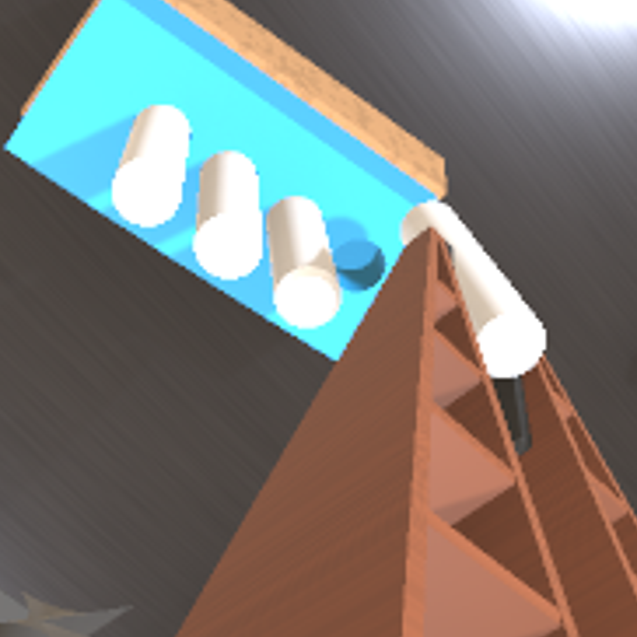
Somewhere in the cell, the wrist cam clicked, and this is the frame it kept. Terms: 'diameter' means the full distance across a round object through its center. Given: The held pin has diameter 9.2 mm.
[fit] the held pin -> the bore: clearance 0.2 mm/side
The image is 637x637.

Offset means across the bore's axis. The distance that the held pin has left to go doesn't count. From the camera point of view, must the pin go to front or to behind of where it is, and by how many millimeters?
To behind, 6 mm
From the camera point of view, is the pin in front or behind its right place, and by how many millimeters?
In front, 6 mm
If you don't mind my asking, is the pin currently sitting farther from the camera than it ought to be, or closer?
closer
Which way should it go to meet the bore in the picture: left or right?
Left
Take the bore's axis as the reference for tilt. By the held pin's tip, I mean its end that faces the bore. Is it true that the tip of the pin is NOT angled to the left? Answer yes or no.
no
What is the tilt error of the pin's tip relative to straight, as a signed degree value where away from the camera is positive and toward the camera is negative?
-3°
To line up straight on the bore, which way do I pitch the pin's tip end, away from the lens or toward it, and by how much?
Away from the lens, 3°
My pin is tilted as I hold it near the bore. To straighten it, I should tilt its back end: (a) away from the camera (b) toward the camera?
b
